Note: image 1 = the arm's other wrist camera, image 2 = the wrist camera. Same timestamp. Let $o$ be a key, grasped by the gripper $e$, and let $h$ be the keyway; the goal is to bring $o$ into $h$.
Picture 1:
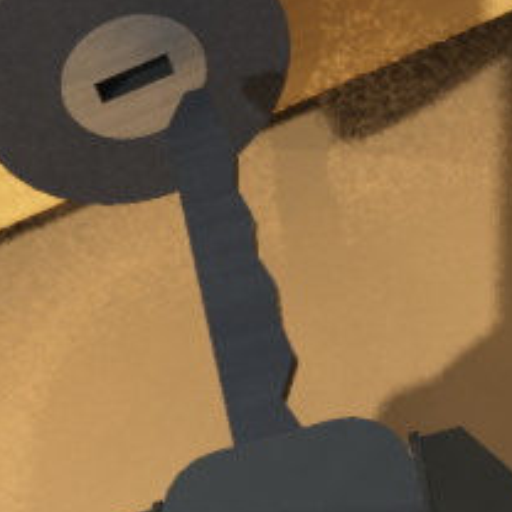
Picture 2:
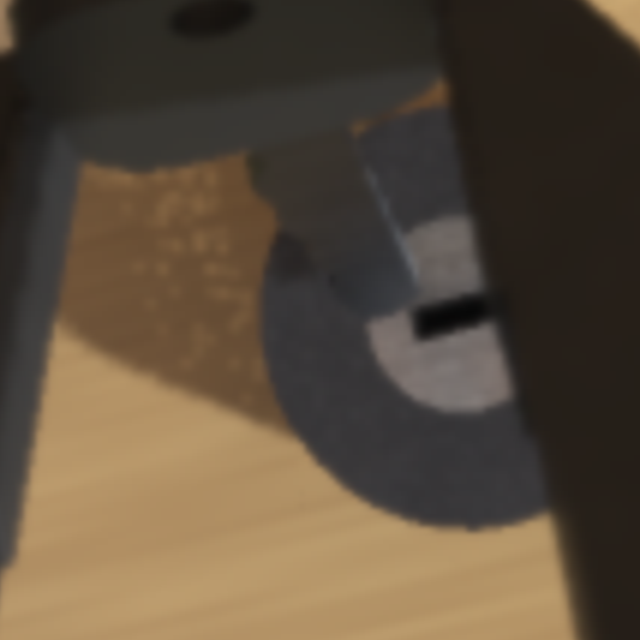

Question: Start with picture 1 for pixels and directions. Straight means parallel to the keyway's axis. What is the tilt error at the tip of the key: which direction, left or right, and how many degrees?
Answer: Right, 9.2°
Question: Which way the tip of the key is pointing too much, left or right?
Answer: It points too much to the right.
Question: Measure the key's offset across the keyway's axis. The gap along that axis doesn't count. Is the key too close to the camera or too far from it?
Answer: Too far
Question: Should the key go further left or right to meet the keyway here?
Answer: left
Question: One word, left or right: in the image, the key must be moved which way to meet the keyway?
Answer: left
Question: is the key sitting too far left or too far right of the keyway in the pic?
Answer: too far right
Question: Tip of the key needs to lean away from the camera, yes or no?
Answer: Yes
